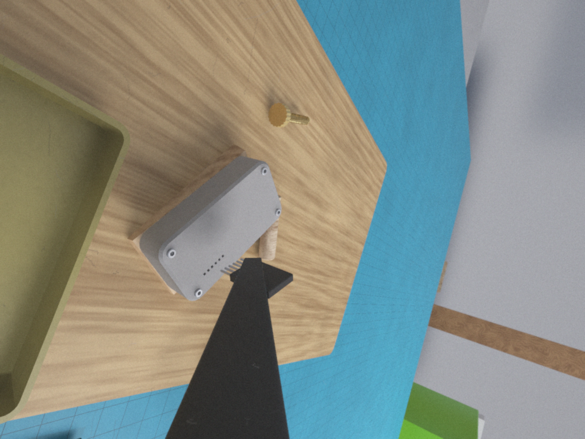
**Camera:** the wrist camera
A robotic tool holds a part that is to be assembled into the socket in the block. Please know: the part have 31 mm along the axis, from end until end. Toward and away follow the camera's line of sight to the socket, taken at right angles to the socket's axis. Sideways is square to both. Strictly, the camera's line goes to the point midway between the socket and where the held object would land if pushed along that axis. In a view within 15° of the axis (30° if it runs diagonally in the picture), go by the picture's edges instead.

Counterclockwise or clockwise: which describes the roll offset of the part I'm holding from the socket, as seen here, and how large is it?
Clockwise, 21°.
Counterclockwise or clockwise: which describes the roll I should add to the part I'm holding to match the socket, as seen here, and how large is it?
Counterclockwise, 21°.
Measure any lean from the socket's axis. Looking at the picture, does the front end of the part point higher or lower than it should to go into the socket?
lower
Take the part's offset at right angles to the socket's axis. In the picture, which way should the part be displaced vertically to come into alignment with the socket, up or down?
Down
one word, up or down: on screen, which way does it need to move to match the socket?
down
